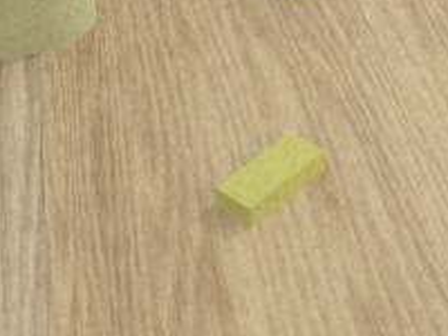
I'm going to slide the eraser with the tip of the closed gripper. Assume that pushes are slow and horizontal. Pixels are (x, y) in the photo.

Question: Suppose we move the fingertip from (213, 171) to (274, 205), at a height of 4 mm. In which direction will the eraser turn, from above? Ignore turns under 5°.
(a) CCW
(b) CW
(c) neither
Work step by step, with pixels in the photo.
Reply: In the photo, it goes mostly right.
The center of mass is at (271, 178).
The push's line passes below the center of mass.
Pushing right, below the center of mass, turns it counterclockwise.
Answer: a
